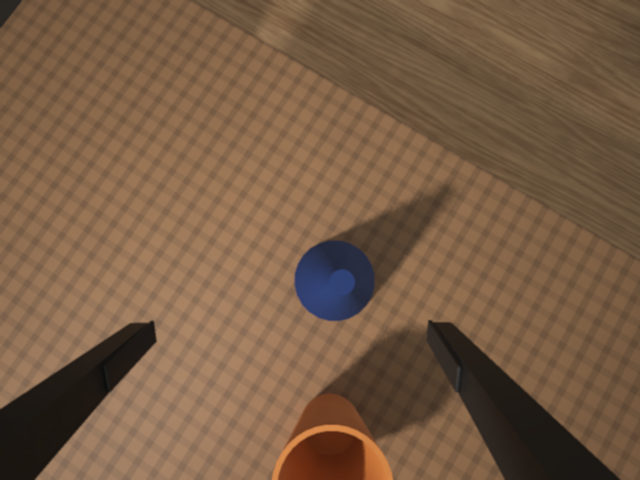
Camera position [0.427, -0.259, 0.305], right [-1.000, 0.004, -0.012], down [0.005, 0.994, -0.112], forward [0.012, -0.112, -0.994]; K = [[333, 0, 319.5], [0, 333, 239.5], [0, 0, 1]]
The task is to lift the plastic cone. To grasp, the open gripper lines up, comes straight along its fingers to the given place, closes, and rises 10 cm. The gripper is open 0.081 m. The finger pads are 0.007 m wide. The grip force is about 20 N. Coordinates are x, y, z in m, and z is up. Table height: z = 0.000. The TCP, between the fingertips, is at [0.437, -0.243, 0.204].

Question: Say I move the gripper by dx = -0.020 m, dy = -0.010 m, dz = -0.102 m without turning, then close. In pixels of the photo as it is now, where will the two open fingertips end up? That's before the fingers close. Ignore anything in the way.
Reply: [273, 286] and [407, 286]

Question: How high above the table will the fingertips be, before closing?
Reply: 0.102 m

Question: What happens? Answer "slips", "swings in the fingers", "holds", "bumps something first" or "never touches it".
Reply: holds

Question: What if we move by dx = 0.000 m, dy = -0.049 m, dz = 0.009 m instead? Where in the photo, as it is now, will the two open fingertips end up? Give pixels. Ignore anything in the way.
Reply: [149, 164] and [429, 162]

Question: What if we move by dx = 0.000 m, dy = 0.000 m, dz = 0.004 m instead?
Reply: [149, 333] and [430, 332]

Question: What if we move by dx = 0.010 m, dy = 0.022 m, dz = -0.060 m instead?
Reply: [195, 359] and [366, 358]

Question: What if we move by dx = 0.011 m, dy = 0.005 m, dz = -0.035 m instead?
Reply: [171, 330] and [373, 330]

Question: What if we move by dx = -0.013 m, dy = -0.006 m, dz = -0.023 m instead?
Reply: [223, 305] and [442, 304]

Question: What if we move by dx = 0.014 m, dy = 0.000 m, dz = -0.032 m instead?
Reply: [160, 318] and [365, 317]

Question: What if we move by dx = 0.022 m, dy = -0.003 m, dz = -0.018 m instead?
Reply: [121, 315] and [349, 314]
